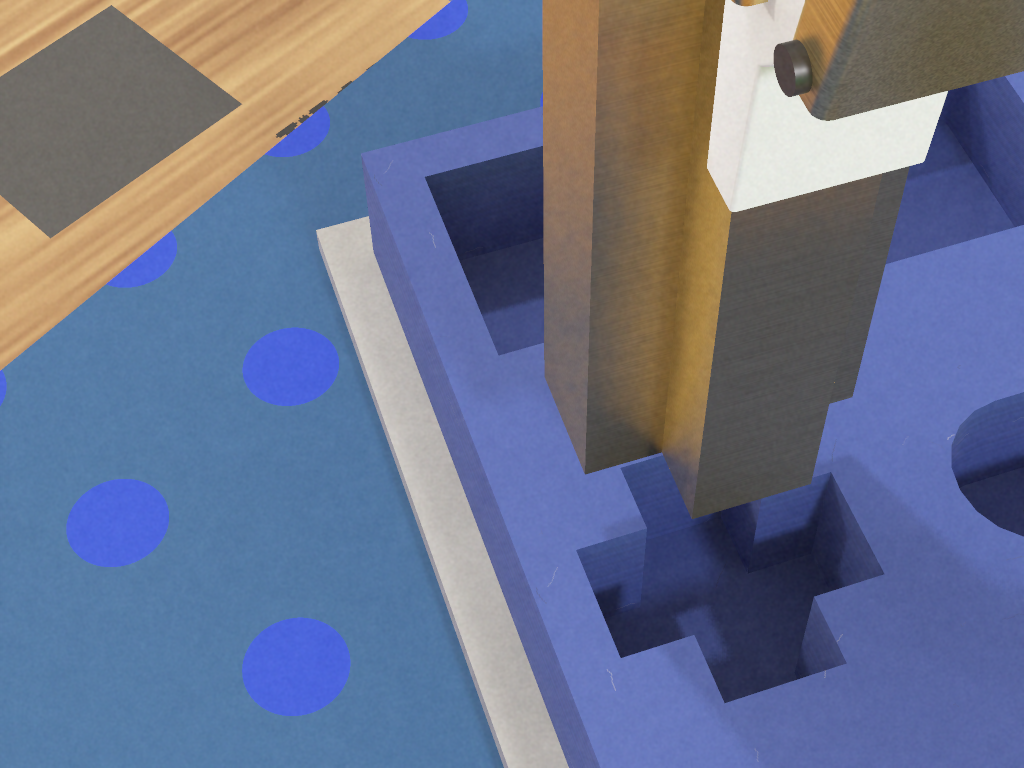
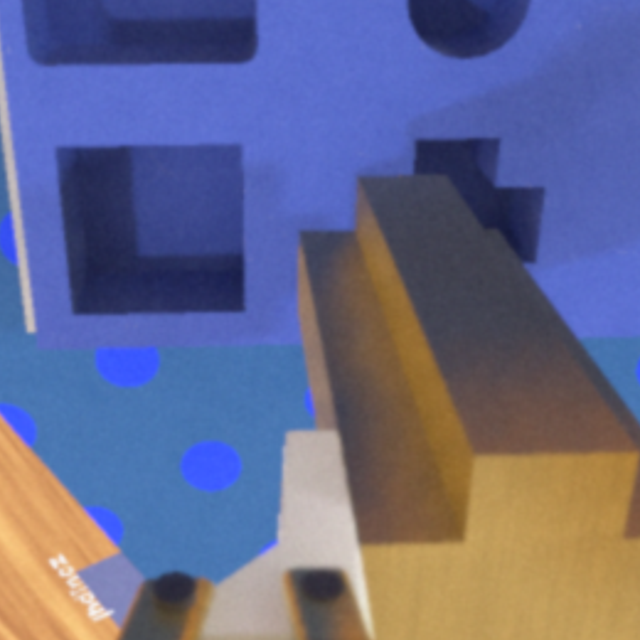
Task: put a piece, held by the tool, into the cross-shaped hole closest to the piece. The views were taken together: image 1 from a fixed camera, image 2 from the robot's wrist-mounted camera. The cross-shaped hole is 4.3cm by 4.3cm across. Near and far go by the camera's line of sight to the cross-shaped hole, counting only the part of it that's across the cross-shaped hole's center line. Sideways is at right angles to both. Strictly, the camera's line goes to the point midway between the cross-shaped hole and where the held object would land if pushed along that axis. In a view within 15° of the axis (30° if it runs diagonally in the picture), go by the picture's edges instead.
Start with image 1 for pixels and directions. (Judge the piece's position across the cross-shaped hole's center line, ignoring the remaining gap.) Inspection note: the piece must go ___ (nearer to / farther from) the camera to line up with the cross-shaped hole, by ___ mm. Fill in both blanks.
Nearer to, 15 mm
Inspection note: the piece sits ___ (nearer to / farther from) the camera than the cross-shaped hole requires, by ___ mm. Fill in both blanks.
Farther from, 15 mm
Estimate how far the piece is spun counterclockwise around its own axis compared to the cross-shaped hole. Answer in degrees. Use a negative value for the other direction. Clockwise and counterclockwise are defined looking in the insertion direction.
-1
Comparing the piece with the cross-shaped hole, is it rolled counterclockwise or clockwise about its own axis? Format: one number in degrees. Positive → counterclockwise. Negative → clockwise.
-1
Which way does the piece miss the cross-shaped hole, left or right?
left
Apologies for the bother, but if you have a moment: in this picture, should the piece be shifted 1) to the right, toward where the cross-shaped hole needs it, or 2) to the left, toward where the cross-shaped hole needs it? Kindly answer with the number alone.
1
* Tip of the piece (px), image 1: (697, 386)
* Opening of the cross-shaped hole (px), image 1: (729, 562)
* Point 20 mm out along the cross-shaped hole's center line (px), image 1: (740, 493)
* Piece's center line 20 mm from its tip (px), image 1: (707, 304)
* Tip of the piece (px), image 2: (395, 269)
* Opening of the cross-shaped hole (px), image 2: (450, 227)
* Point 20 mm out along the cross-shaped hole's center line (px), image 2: (470, 259)
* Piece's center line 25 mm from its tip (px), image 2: (417, 321)
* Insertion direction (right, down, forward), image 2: [-0.04, -0.42, 0.91]
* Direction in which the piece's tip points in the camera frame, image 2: [-0.04, -0.42, 0.91]
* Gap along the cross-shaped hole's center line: 24 mm
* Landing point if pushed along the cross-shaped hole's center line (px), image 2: (379, 229)
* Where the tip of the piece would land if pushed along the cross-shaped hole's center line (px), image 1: (687, 473)
